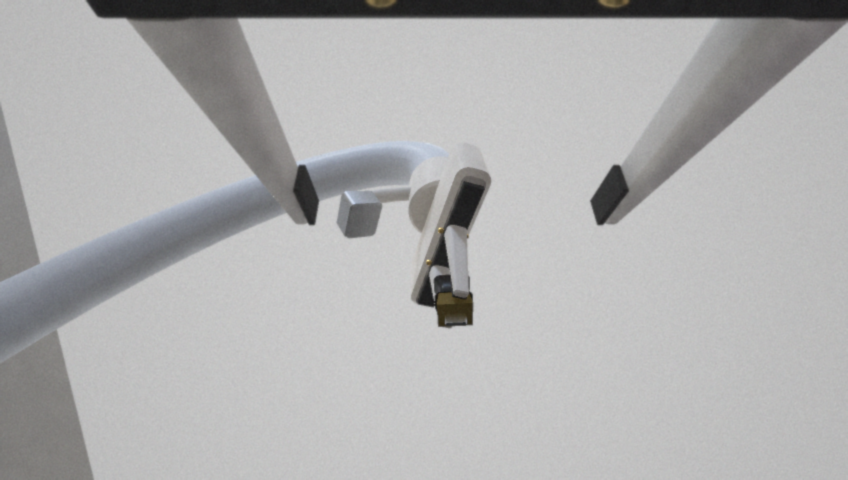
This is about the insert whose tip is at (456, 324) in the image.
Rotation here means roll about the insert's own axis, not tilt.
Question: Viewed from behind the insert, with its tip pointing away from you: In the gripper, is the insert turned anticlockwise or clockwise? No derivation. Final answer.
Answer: clockwise
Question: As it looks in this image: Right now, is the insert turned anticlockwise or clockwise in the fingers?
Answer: anticlockwise
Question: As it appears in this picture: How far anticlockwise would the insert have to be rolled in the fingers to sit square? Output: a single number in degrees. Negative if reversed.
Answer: -20
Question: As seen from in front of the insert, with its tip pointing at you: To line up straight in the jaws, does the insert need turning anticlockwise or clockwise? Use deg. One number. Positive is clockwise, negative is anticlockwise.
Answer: 20
